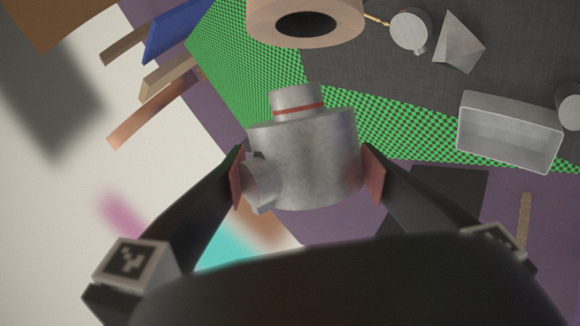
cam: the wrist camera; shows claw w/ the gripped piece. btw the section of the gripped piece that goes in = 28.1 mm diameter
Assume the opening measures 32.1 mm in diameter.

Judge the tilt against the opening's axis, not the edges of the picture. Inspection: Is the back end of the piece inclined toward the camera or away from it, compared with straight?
The back end is inclined 10° away from the camera.

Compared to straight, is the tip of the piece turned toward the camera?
Yes

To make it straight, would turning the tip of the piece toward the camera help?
No

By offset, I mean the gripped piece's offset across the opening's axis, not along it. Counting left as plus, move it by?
-7.3 mm

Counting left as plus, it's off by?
7.3 mm

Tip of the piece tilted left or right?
Left

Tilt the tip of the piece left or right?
Right

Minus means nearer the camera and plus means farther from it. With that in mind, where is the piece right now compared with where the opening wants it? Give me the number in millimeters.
+8.3 mm

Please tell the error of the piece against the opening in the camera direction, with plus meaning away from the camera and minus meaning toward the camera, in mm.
+8.3 mm

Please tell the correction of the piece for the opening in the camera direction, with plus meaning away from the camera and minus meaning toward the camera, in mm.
-8.3 mm
